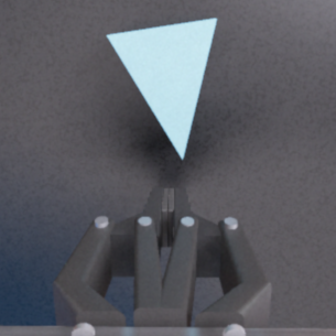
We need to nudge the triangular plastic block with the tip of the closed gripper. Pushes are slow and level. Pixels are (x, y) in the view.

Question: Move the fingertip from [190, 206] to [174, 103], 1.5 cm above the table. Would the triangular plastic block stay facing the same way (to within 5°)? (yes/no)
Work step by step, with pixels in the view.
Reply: In the view, it goes mostly up.
The center of mass is at [169, 70].
The push's line passes through the center of mass.
Pushing up, through the center of mass, slides it with almost no turn.
Answer: yes
